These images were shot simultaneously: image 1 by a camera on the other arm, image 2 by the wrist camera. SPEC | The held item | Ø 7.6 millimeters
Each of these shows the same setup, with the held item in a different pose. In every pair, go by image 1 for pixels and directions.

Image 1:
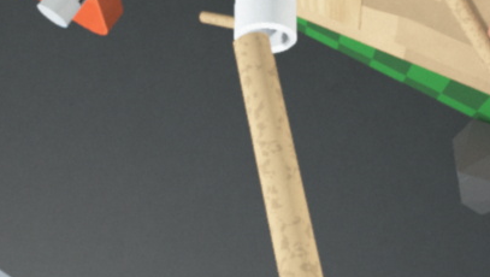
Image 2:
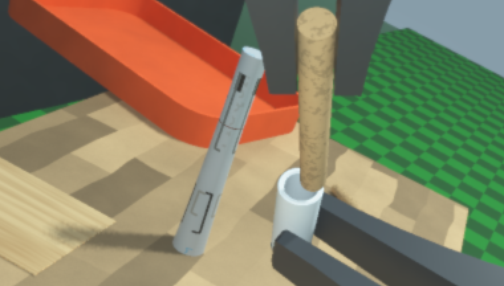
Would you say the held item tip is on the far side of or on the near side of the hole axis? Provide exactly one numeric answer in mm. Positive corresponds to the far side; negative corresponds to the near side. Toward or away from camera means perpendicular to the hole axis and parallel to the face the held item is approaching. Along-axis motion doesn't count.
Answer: -2

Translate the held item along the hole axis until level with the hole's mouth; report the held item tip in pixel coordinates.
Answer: [251, 35]

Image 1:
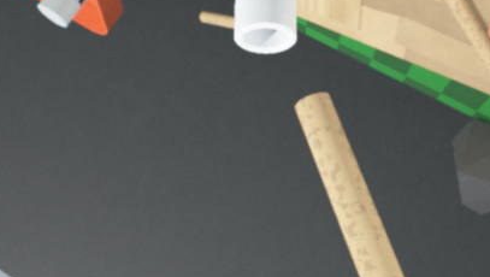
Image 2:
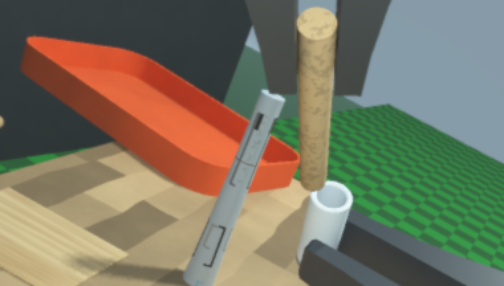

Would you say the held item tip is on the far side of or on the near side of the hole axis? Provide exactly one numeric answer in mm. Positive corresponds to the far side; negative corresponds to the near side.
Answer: 3

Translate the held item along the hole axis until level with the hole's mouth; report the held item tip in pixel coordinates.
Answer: [311, 46]

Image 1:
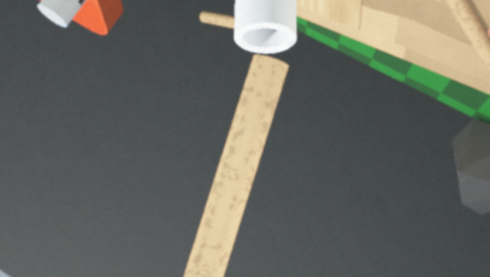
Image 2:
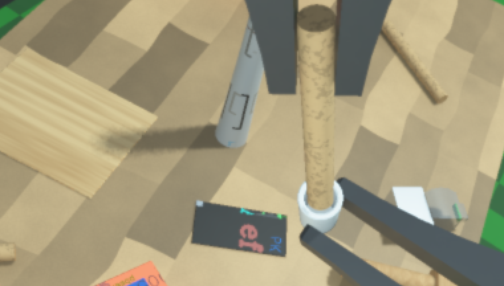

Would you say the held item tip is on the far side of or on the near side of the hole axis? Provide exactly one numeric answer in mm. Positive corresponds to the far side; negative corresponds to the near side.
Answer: -1

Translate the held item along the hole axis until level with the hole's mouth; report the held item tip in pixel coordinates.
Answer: [271, 38]
